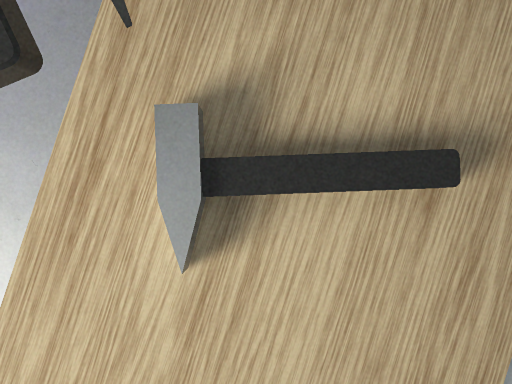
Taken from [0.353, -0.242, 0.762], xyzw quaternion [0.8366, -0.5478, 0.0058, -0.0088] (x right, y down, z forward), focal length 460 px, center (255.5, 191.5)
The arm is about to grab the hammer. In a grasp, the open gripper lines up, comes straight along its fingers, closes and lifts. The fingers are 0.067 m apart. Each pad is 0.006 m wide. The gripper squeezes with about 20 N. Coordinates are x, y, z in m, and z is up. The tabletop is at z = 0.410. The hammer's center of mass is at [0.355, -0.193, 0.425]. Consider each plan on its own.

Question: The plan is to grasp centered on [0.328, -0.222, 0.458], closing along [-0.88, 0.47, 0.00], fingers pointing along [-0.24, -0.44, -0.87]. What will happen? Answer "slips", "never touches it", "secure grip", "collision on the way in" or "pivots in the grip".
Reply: never touches it

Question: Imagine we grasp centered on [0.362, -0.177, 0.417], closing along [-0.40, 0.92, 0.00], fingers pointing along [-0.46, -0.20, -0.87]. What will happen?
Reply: It's held firmly, and lifts cleanly.

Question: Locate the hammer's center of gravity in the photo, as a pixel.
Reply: [195, 173]
